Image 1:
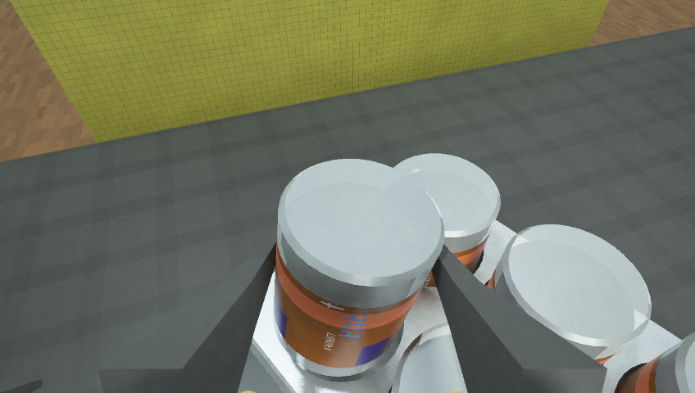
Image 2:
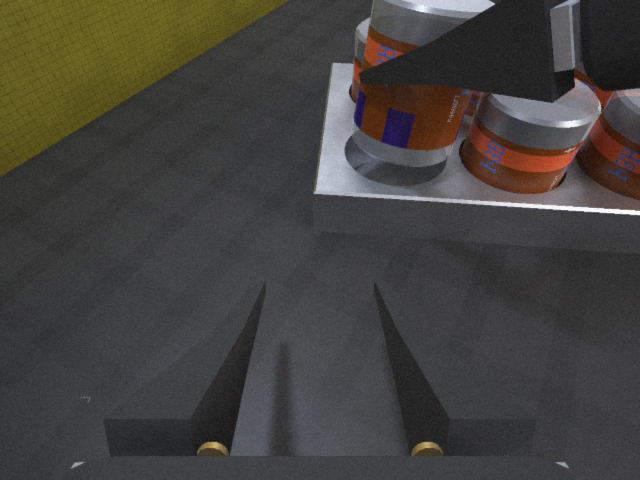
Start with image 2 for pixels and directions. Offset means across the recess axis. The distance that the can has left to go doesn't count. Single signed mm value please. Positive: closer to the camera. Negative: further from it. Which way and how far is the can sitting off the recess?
4.9
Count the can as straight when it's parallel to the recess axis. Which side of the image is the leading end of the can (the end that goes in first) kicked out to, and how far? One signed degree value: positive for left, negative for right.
4°
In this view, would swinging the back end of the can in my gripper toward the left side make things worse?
No
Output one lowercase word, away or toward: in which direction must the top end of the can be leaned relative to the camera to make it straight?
toward
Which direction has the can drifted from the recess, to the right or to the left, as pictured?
It has drifted to the right.
